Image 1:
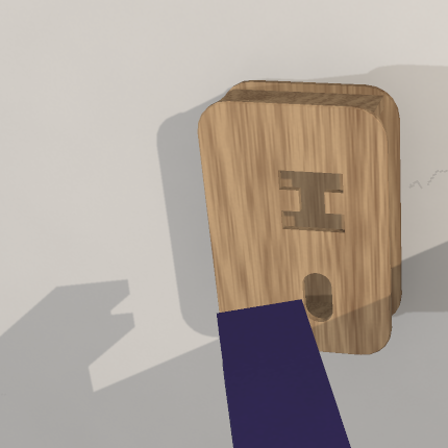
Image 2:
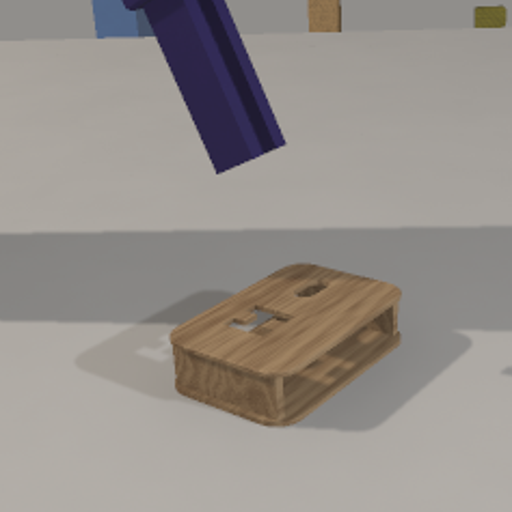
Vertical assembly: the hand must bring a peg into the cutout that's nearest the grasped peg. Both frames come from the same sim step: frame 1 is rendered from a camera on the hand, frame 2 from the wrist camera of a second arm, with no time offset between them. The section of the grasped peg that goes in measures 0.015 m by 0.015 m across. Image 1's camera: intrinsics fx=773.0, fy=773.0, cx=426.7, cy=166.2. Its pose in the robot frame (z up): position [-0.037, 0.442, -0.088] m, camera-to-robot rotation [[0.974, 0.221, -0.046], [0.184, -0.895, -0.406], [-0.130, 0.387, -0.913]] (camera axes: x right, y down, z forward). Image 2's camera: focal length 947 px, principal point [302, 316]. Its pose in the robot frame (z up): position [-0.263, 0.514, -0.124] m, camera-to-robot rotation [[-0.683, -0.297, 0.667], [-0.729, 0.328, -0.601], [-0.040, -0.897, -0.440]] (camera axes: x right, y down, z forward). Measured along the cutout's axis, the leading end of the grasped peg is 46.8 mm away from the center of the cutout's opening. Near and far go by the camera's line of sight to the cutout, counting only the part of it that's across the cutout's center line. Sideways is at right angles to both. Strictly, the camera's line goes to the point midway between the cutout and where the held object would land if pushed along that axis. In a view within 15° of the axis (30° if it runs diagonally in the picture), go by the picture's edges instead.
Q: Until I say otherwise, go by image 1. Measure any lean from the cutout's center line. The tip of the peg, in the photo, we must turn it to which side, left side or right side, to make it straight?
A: right
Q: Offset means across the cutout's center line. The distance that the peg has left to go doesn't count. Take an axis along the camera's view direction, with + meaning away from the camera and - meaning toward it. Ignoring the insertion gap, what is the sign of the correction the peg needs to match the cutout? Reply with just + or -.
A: -
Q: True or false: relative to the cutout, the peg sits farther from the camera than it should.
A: True
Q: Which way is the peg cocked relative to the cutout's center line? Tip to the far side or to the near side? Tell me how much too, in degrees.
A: 14 degrees to the far side
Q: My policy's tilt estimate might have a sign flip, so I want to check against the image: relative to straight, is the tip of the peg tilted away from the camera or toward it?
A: The tip is tilted away from the camera.
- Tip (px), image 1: [263, 341]
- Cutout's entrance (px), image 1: [311, 201]
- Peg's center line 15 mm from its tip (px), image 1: [274, 392]
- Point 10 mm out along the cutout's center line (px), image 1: [299, 221]
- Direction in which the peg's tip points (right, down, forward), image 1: [-0.31, -0.35, 0.88]
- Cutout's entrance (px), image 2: [259, 320]
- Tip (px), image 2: [251, 159]
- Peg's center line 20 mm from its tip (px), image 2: [222, 91]
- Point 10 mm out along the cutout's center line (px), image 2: [257, 289]
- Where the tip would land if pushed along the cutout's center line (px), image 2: [261, 310]
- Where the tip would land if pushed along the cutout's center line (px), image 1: [327, 224]
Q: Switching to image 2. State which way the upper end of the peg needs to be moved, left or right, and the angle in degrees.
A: Right, 20 degrees
